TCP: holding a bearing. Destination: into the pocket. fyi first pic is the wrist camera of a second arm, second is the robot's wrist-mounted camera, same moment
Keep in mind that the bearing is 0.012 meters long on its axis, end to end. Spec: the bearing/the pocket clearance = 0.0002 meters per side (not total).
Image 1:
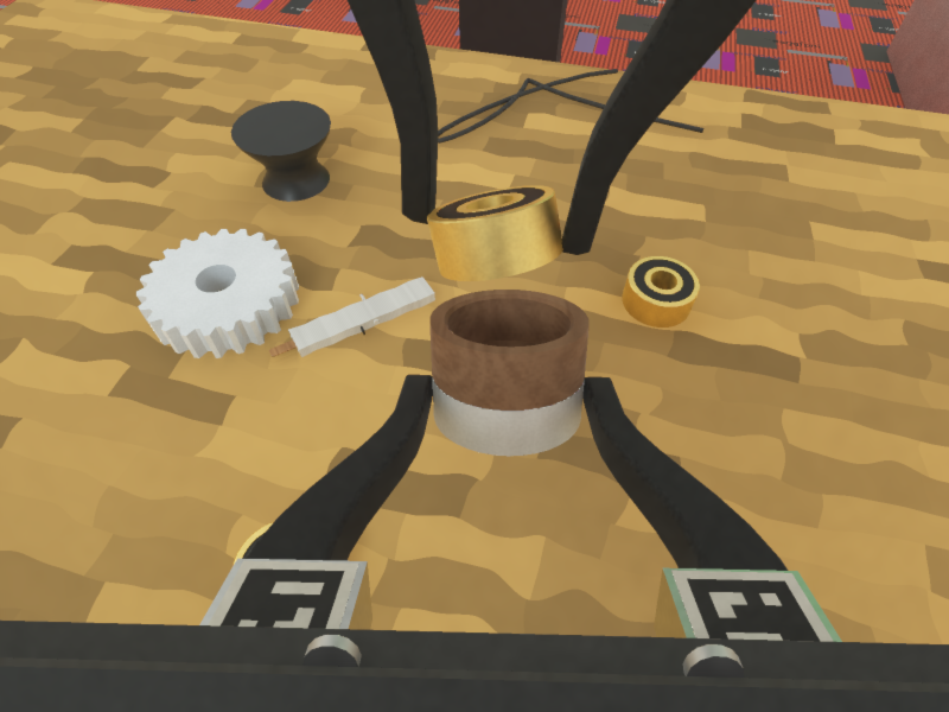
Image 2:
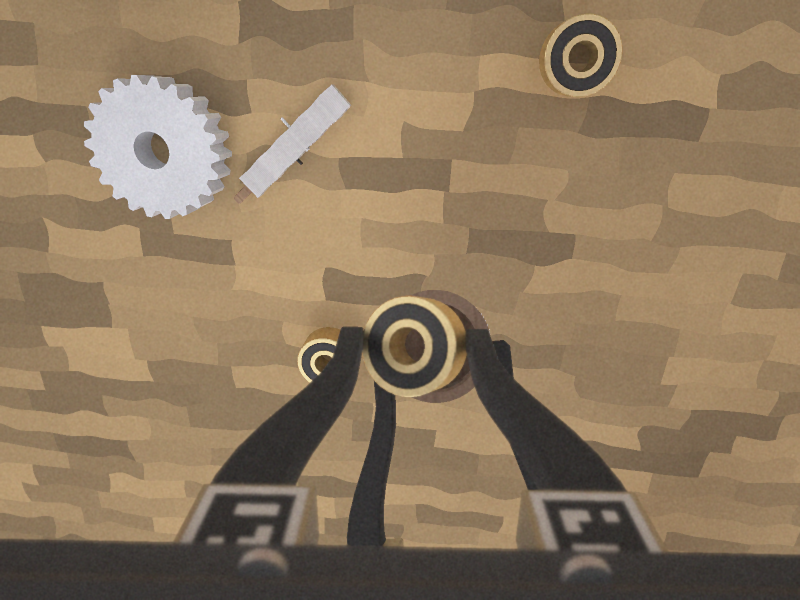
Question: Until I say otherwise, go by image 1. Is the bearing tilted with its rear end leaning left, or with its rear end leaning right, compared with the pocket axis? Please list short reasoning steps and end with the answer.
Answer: Leading end at (500, 258)
10 mm back along its center line: (491, 210)
If it were straight, that would be at (501, 210)
The difference has a component of 9.8 px left
At about 4.98 px/mm, that's 9.8 / 4.98 = 2.0 mm
Its rear end leans asin(2.0 / 10) = 12° that way, so its leading end points right
Answer: Left
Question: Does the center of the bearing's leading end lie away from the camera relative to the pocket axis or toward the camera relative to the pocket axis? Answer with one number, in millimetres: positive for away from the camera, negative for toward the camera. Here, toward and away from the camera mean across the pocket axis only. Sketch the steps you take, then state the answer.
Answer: Leading end at (500, 258), pocket at (509, 317)
Gap along the axis ≈ 12.9 mm
Pushed straight in, it lands at (500, 315)
Its miss has a component of 2.3 px away from the camera
Scale that way ≈ 1.85 px/mm
Offset = 2.3 / 1.85 = 1.2 mm
Answer: +1.2
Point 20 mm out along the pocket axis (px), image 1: (510, 226)
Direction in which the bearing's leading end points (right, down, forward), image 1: [0.20, 0.89, 0.42]
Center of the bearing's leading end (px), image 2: (421, 344)
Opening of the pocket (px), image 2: (434, 346)
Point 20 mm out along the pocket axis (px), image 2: (425, 349)
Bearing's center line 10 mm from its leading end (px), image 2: (409, 345)
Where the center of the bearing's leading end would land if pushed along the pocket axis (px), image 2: (427, 342)
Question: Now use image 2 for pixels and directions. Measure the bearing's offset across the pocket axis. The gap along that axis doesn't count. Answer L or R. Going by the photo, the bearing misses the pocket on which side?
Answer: L
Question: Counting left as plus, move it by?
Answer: -2.1 mm
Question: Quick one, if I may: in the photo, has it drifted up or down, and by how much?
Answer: Up, 1.1 mm
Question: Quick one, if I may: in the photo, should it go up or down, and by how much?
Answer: Down, 1.1 mm
